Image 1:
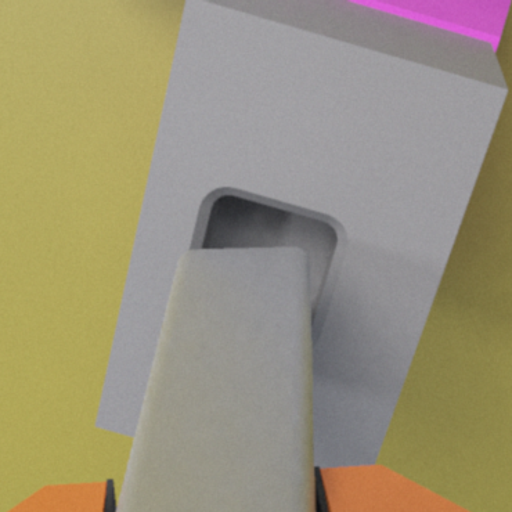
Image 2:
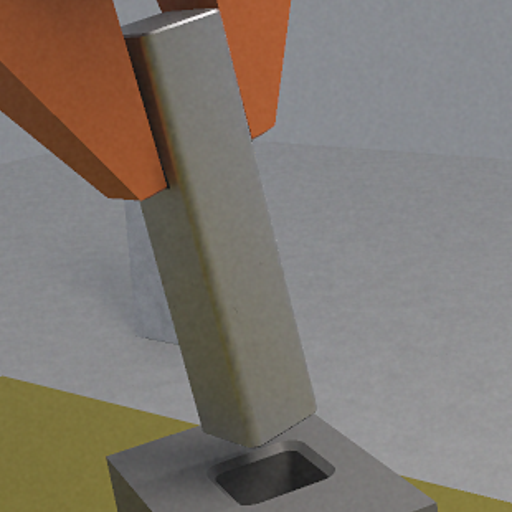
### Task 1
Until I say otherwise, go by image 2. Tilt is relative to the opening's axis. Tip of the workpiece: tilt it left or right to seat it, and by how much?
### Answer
Left by 4°
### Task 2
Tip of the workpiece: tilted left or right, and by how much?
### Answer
Right by 4°
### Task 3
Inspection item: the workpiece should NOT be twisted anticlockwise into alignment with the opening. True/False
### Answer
True
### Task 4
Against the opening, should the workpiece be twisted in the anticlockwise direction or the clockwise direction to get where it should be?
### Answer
clockwise
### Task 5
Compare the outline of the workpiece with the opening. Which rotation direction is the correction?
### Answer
Clockwise
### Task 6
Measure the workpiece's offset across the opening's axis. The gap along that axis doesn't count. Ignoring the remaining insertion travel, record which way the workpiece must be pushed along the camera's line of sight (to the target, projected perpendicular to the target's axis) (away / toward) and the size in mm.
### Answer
Toward, 2 mm
